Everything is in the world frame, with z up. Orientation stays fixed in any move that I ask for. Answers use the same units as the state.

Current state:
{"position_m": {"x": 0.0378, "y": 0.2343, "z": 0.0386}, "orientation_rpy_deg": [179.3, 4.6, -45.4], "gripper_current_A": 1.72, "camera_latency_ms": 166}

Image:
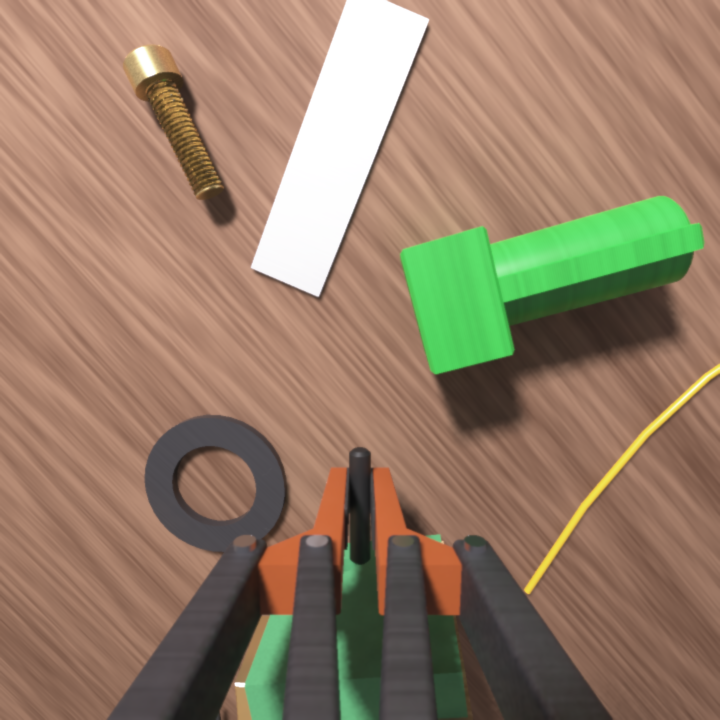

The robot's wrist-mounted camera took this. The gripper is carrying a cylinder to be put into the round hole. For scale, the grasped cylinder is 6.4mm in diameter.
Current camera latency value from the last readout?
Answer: 166 ms
